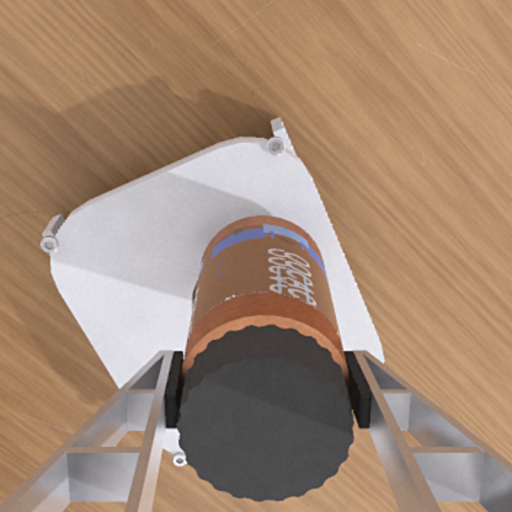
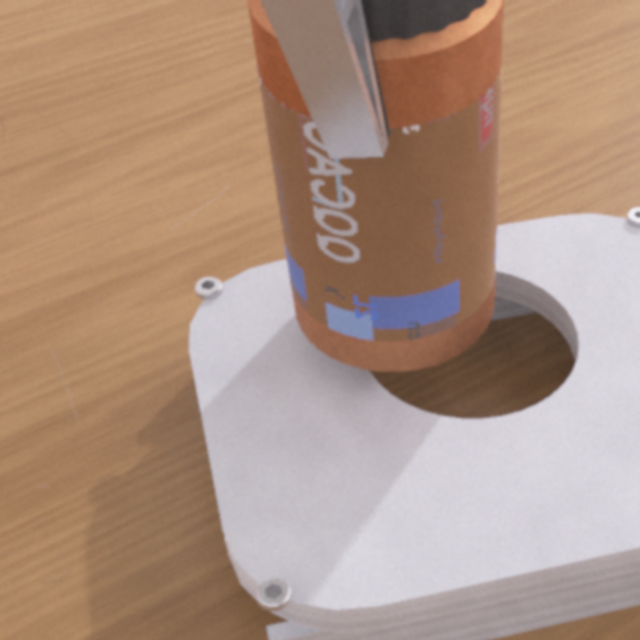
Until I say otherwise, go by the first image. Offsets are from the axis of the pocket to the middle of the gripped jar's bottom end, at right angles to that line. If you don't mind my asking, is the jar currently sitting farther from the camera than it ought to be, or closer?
closer
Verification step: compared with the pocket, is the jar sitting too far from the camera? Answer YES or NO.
NO
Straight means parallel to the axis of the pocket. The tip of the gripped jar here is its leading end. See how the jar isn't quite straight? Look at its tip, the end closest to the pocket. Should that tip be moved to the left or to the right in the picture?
Left
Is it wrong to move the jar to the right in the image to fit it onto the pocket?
Yes
